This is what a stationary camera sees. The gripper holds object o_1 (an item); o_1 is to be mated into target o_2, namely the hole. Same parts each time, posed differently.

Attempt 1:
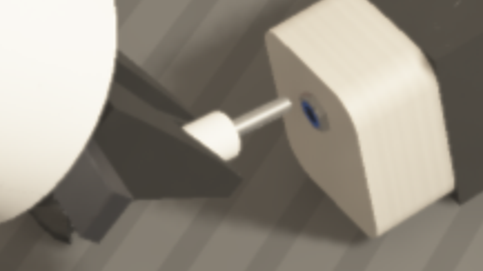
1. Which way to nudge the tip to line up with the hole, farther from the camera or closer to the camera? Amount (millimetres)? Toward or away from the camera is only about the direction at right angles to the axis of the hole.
Farther, 5 mm
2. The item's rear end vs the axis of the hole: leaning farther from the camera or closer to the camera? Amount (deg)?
Closer, 15°
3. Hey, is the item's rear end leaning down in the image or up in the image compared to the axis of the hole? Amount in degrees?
Up, 4°
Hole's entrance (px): [310, 114]
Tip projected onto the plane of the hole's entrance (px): [305, 93]

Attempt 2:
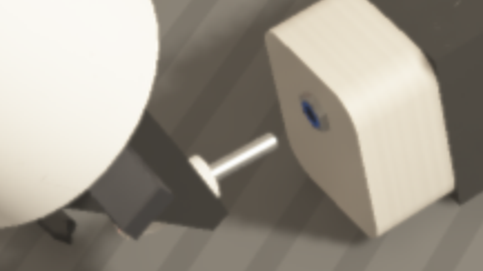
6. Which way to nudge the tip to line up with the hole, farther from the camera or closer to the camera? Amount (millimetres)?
Closer, 1 mm
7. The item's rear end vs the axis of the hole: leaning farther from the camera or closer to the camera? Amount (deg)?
Closer, 3°
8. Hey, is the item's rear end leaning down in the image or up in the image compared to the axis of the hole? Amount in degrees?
Up, 2°
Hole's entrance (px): [310, 114]
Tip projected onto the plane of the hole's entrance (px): [311, 117]

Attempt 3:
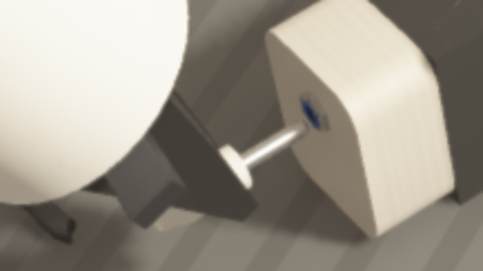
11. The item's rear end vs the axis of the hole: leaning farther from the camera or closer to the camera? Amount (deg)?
0°
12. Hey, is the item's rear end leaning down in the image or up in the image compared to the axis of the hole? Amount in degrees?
0°
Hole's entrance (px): [310, 114]
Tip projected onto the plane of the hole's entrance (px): [314, 120]

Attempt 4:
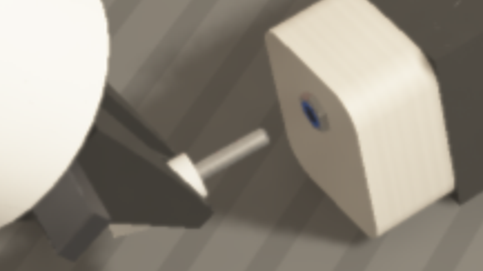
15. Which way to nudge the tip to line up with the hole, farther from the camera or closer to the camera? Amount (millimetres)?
Closer, 1 mm
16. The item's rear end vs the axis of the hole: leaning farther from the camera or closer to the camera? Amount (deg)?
Farther, 10°
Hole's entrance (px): [310, 114]
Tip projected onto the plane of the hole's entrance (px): [306, 110]

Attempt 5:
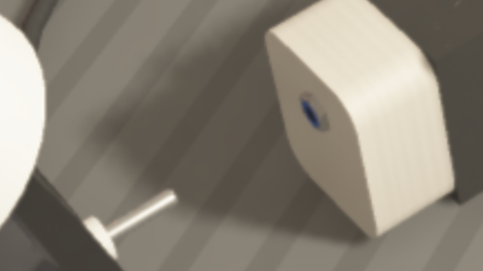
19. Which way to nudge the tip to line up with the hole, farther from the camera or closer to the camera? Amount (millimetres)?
0 mm
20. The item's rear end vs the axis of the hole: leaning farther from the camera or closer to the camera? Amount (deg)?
0°
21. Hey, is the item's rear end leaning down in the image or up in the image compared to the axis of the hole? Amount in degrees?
0°
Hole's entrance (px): [310, 114]
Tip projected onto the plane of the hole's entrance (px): [310, 114]

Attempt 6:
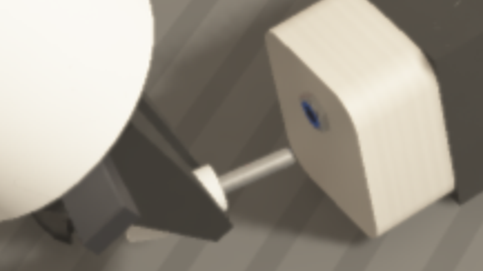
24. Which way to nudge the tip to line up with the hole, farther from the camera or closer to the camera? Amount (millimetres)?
Farther, 2 mm
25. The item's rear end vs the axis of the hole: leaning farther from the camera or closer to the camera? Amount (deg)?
Farther, 8°
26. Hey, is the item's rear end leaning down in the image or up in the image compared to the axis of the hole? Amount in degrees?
Up, 7°
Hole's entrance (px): [310, 114]
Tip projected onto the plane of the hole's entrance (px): [326, 134]

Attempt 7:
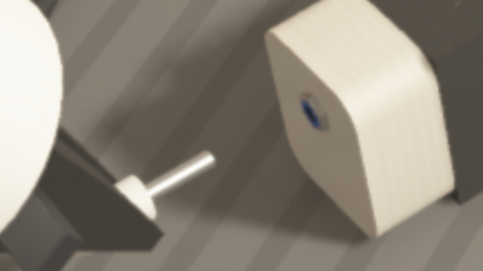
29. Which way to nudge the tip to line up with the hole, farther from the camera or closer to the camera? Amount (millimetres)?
Farther, 1 mm
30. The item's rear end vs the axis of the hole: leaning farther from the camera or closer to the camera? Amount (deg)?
Closer, 3°
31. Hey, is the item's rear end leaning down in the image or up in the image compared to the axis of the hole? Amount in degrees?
Up, 1°
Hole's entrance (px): [310, 114]
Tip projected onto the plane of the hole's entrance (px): [305, 102]

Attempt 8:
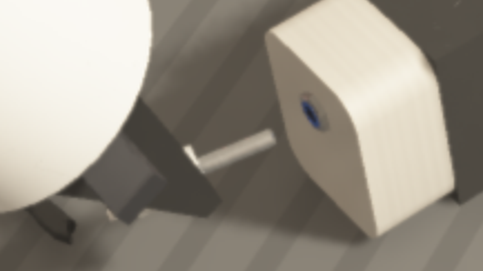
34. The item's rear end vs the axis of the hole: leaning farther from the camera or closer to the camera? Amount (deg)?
Farther, 13°
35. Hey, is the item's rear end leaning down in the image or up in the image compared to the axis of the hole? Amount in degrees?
Up, 8°
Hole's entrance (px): [310, 114]
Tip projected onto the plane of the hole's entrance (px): [310, 114]
